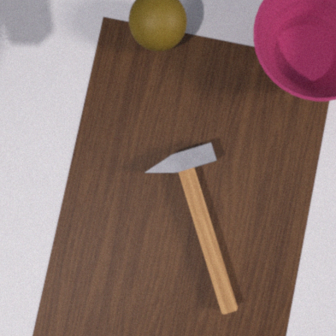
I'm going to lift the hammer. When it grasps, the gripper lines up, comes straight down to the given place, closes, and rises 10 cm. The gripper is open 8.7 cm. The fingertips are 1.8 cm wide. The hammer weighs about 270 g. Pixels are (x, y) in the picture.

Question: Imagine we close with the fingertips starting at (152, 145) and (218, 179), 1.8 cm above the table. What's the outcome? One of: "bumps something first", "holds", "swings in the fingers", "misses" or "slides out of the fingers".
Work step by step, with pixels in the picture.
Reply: Way in: clear.
The fingers overlap it by 0.3 cm from their tips.
Width at the pads: 4.4 cm
Once gripped, the pads press on it head-on.
Weight: about 270 g
Center of mass: (188, 169), 1.1 cm horizontally from the middle of where it's gripped
The pads can hold that.
Answer: holds
